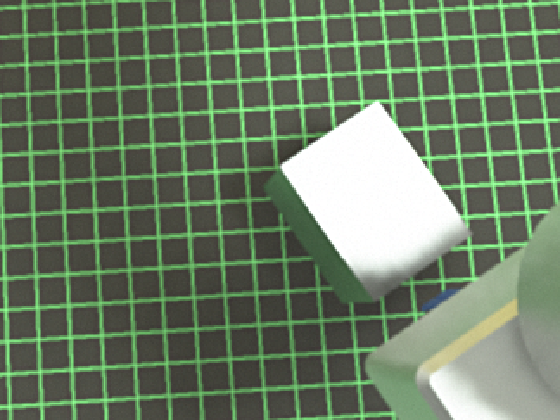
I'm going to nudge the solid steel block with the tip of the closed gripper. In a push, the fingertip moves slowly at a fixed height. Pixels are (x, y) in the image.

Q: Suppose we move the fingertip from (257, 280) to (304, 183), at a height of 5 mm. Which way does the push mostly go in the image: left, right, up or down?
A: up

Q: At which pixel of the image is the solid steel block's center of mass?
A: (358, 208)

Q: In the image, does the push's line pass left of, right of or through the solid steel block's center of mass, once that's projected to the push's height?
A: Left of it

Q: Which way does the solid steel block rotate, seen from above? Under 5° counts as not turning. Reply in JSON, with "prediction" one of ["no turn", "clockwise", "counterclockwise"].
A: {"prediction": "clockwise"}
